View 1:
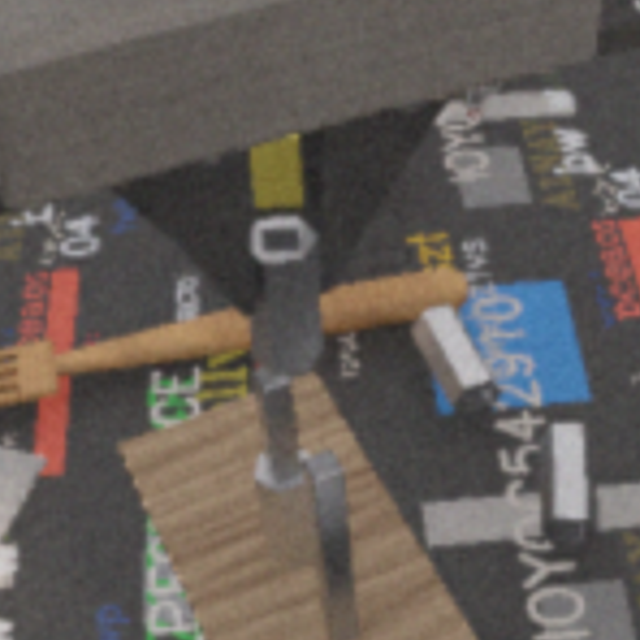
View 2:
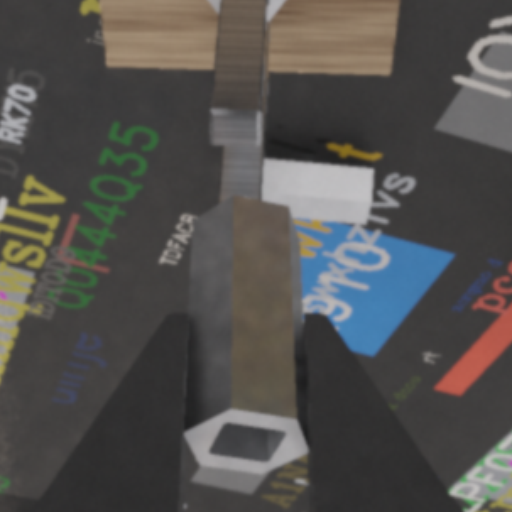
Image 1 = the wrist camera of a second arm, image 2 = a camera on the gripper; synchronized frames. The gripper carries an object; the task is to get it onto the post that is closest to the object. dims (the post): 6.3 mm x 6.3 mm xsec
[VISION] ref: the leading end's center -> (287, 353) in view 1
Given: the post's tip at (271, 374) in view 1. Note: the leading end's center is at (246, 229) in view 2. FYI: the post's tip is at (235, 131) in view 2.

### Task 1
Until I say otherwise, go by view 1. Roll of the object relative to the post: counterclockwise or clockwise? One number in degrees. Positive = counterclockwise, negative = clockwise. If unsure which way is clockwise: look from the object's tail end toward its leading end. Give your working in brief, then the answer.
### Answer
Across its leading end, its midline runs from (254, 357) to (320, 350)
Matched to the post, that would run from (256, 363) to (317, 344)
So it's rolled about 17° clockwise
Final answer: -17
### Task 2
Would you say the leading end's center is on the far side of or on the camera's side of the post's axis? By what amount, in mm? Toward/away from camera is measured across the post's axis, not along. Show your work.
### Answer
View 1: leading end at (287, 353), post at (271, 374)
View 2: leading end at (246, 229), post at (235, 131)
Let g be the gap along the axis, d the offset away from view 1's camera, and s the offset to the right in view 1
s ≈ 3.6 mm
In view 1 it looks 3.5 mm out along the axis: 0.7 g + 0.72 d - 0.01 s = 3.5
In view 2 it looks 11.7 mm out along the axis: 0.71 g - 0.69 d + 0.16 s = 11.7
Solving: g = 10.5 mm, d = -5.3 mm
Final answer: camera's side, 5.3 mm
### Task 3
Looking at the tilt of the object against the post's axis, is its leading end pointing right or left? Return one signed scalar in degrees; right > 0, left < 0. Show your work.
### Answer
Leading end at (287, 353)
20 mm back along its center line: (282, 275)
If it were straight, that would be at (277, 276)
The difference has a component of 4.8 px right
At about 5.53 px/mm, that's 4.8 / 5.53 = 0.9 mm
Its tail end leans asin(0.9 / 20) = 3° that way, so its leading end points left
Final answer: -3
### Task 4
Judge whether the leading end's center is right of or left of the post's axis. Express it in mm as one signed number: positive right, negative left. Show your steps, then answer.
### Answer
Leading end at (287, 353), post at (271, 374)
Gap along the axis ≈ 10.6 mm
Pushed straight on, it lands at (291, 391)
Its miss has a component of 18.4 px right
Scale that way ≈ 5.07 px/mm
Offset = 18.4 / 5.07 = 3.6 mm
Final answer: 3.6
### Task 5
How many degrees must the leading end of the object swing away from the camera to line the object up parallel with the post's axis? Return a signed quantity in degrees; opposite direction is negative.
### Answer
1
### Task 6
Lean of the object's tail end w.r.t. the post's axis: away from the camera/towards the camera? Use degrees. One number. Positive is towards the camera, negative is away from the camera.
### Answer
-1
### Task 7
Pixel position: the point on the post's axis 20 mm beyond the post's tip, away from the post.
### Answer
(261, 301)
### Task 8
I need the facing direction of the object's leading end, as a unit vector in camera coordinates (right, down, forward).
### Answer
[-0.04, 0.63, 0.78]
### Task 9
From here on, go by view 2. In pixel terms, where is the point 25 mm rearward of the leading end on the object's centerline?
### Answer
(247, 412)
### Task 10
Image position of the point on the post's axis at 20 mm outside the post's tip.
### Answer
(225, 258)
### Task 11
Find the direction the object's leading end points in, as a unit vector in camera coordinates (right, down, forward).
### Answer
[0.00, -0.72, 0.70]
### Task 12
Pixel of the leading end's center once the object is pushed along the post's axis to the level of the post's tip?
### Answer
(250, 165)
